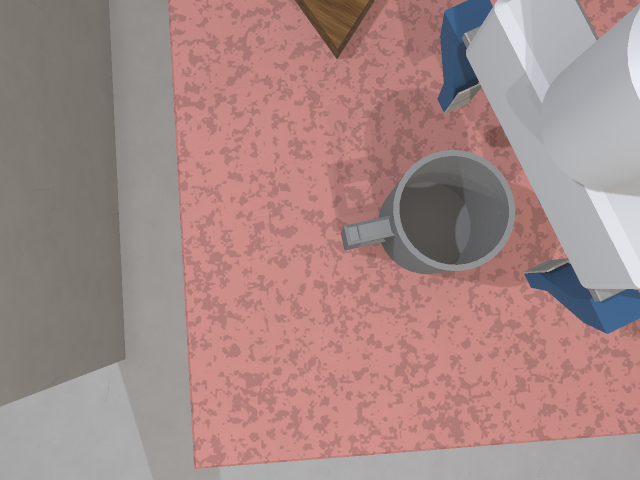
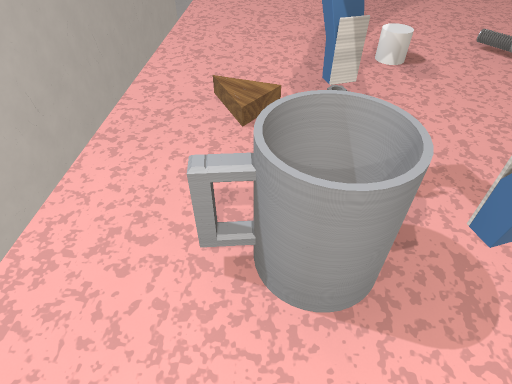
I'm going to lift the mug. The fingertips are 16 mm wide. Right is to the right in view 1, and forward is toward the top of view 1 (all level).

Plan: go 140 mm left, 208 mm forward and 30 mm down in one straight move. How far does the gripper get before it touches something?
About 22 mm
